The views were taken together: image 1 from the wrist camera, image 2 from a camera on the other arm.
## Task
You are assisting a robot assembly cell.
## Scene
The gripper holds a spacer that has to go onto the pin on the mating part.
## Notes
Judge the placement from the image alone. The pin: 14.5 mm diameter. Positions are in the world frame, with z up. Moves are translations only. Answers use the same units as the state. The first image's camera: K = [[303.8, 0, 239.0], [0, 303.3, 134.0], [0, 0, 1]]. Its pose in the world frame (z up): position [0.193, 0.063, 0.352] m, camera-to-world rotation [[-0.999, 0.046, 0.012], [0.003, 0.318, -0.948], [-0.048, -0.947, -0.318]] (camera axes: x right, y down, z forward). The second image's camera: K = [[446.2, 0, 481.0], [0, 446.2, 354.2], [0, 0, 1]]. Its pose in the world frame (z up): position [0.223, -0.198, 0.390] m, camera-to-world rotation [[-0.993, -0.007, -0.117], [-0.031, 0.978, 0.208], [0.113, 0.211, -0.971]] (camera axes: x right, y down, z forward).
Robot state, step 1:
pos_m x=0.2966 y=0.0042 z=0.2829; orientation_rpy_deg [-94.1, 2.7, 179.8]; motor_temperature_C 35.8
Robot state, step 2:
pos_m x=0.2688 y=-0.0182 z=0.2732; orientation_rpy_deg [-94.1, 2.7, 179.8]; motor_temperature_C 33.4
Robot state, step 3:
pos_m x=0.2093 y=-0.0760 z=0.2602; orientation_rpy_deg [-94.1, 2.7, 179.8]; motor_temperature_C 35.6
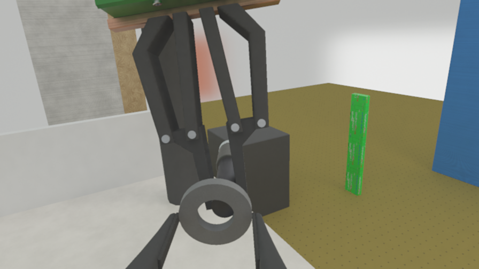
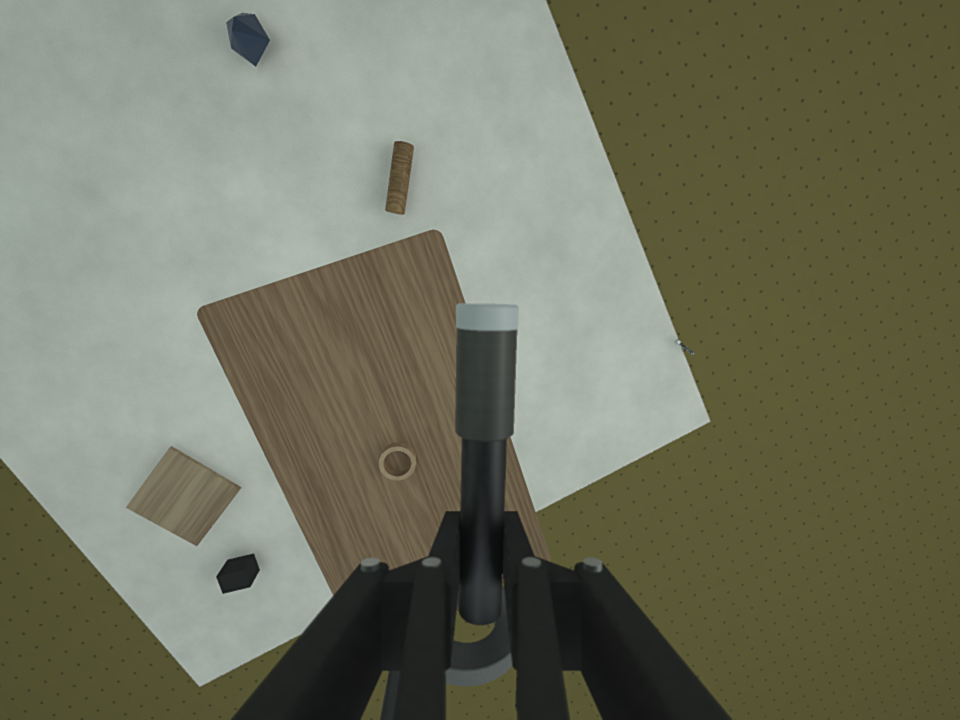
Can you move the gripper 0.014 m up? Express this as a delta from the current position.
x=0.0000 y=0.0000 z=0.0140
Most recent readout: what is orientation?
[-94.1, 2.7, 179.8]
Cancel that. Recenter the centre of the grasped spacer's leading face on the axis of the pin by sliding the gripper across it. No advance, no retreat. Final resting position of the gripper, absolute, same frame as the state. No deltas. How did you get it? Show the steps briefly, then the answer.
Now at x=0.2093 y=-0.0760 z=0.2602
Move by x=-0.0044 y=0.0000 z=0.0003
x: 0.2093 - 0.0044 = 0.2049
y: -0.0760 + 0.0000 = -0.0760
z: 0.2602 + 0.0003 = 0.2605
=> x=0.2049 y=-0.0760 z=0.2605
